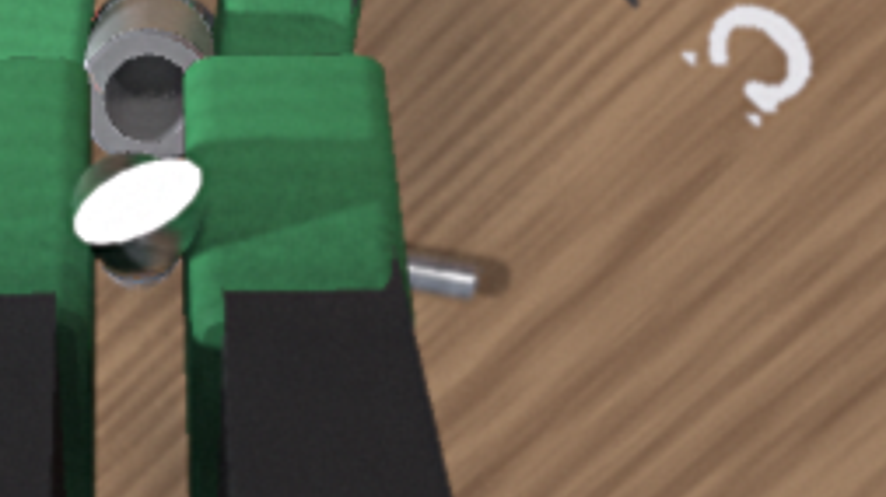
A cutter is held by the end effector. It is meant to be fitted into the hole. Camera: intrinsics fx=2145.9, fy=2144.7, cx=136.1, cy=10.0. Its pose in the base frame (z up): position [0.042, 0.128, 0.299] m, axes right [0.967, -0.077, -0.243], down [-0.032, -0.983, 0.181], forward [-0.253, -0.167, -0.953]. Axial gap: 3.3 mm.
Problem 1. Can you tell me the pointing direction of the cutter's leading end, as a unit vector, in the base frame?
[-0.25, -0.31, -0.92]
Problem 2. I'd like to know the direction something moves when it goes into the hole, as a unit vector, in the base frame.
[-0.23, 0.00, -0.97]
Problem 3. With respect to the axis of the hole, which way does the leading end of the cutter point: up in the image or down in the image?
Down
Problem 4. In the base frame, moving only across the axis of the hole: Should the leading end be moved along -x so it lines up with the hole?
No
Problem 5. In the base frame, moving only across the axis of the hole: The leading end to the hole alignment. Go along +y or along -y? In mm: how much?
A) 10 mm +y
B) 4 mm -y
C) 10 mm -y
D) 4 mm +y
A
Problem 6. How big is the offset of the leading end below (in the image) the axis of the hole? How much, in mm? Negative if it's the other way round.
10
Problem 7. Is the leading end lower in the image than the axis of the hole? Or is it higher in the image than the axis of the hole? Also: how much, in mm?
10 mm lower
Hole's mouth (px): x=148, y=98
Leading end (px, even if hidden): x=138, y=248
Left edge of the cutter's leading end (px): x=106, y=248
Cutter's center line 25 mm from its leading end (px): x=138, y=234
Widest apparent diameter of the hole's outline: 89 px
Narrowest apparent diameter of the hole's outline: 87 px
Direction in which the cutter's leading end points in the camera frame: [0.00, 0.14, 0.99]
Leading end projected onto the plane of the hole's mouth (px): x=139, y=236
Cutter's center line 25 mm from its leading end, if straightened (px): x=132, y=362
